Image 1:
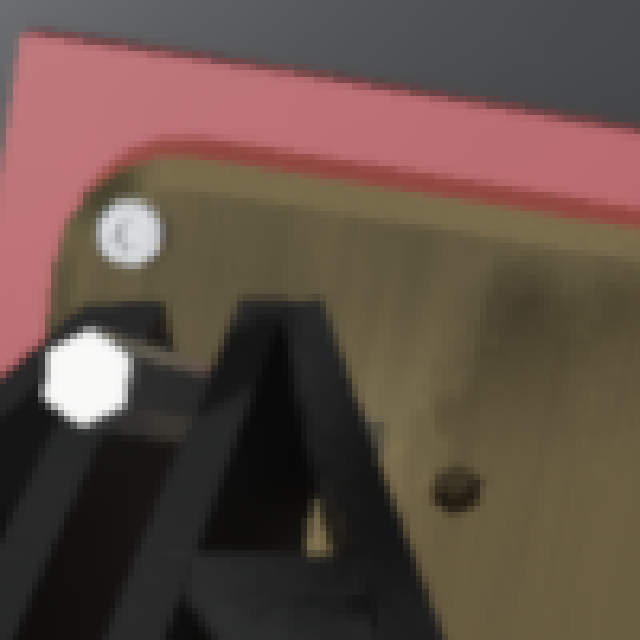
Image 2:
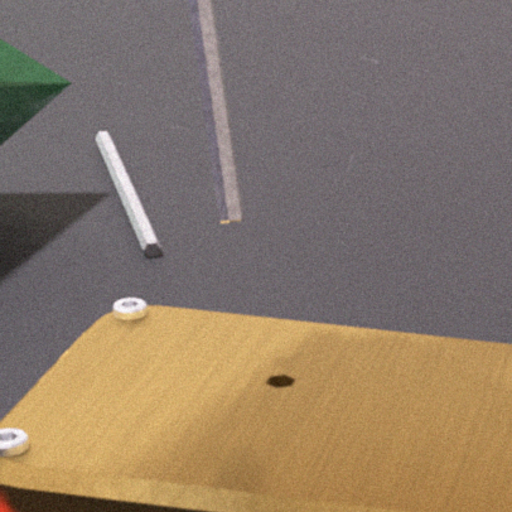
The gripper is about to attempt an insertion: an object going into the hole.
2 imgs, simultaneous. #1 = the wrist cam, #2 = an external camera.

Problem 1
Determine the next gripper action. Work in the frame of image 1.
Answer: Swing the object's tail end 6° to the right and 20° further from the camera, pivoting on its tip. Turn it 6° clockwise, as seen from its tail end. Shift the object 5.7 mm to the right and 10.7 mm further from the camera. Then guide it straight in.

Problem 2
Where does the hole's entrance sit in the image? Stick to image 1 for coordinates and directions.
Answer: (456, 489)

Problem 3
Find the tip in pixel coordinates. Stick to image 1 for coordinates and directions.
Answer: (365, 438)

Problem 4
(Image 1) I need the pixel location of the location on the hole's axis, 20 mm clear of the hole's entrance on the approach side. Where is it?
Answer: (477, 585)

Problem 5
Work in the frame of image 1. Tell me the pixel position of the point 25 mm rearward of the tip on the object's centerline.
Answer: (299, 424)

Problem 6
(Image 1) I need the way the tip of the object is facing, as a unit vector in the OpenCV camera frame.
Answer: [-0.05, 0.00, 1.00]

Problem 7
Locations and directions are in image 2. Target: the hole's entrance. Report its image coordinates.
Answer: (280, 381)

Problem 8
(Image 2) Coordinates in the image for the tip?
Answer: (232, 221)

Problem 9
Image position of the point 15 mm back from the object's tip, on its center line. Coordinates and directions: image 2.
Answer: (215, 107)

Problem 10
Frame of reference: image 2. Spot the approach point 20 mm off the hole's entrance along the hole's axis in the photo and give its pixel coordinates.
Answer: (278, 240)

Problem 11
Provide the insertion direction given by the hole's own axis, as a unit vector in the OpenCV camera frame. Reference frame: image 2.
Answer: [-0.05, 0.89, 0.44]

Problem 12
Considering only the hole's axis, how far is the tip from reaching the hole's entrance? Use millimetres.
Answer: 18.5 mm

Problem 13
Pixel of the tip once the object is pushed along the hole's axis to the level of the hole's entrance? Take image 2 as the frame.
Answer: (235, 347)

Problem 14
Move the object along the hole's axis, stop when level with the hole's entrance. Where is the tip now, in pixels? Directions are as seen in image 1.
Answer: (359, 364)

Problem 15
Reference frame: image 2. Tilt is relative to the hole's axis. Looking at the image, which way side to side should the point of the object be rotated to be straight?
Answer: Left

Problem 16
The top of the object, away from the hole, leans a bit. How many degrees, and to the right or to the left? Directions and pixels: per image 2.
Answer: 7° to the left
